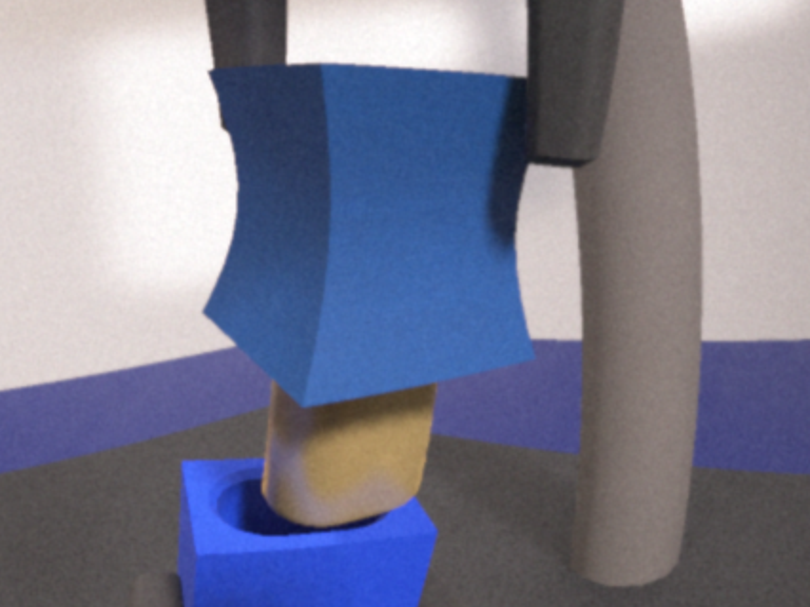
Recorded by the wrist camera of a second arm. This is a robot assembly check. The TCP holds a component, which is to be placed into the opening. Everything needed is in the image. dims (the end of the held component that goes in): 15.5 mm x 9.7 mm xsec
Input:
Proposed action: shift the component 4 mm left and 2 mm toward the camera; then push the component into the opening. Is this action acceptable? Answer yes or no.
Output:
No. Turn the component 13 degrees clockwise, as seen from its tail end. Then make that move, and push it straight in.
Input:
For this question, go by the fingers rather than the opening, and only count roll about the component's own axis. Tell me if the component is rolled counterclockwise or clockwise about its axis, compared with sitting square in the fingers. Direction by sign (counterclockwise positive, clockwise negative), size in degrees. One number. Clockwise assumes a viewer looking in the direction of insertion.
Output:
-27
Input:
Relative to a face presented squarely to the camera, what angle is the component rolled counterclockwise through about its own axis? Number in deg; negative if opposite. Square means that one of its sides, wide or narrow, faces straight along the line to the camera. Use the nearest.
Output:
34
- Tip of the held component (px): (342, 490)
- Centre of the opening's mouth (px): (302, 497)
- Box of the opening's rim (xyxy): [217, 467, 384, 530]
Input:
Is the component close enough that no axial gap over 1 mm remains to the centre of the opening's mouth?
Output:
Yes
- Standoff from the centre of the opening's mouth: 0 mm
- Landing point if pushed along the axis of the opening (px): (341, 492)
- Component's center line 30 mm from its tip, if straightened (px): (374, 162)
